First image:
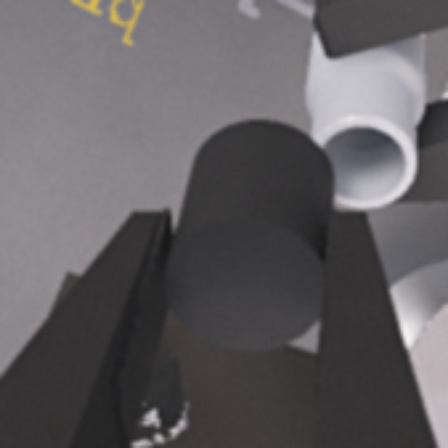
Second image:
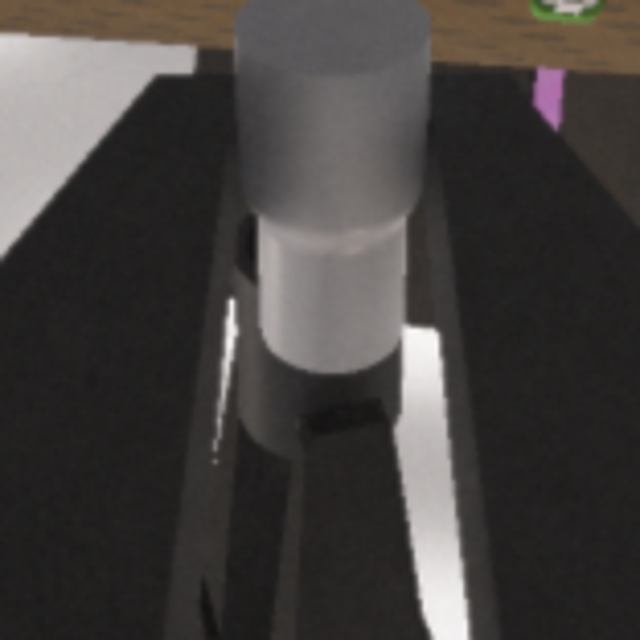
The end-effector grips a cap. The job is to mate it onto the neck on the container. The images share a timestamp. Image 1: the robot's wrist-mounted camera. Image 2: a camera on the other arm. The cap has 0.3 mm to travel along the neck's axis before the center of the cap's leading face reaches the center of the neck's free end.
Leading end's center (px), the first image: [263, 181]
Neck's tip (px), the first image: [362, 164]
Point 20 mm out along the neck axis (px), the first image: [358, 252]
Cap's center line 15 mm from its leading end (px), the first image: [253, 246]
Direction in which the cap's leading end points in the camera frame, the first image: [-0.01, -0.53, 0.85]
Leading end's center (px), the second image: [318, 241]
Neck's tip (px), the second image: [332, 324]
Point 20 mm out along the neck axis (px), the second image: [332, 466]
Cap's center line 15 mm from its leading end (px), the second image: [320, 347]
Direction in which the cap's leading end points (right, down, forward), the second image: [0.00, -0.87, -0.48]
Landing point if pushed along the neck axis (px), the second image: [318, 239]
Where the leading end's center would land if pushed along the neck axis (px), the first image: [263, 180]

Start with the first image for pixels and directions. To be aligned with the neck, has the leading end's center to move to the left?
No

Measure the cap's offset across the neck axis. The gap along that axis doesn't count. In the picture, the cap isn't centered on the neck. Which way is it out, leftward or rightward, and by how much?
Leftward, 12.6 mm

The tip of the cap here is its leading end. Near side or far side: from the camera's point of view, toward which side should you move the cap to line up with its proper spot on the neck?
Near side

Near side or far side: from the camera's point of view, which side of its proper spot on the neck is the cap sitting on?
Far side
